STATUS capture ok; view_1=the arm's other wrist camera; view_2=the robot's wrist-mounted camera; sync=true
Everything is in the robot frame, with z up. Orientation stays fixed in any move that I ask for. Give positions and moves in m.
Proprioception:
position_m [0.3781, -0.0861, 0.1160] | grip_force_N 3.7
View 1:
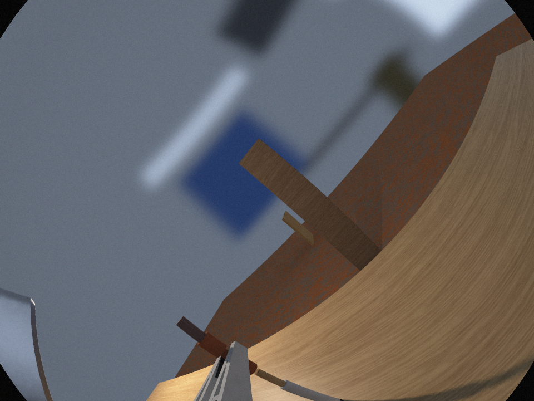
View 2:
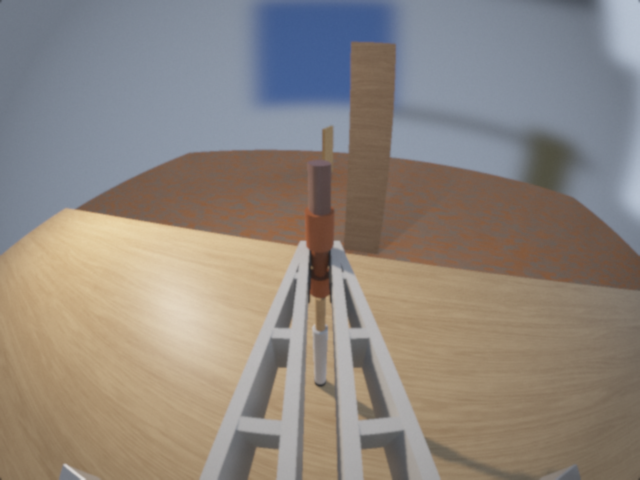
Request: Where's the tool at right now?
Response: [0.3781, -0.0861, 0.1160]
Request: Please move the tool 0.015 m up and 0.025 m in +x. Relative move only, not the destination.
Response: [0.0250, 0.0000, 0.0150]
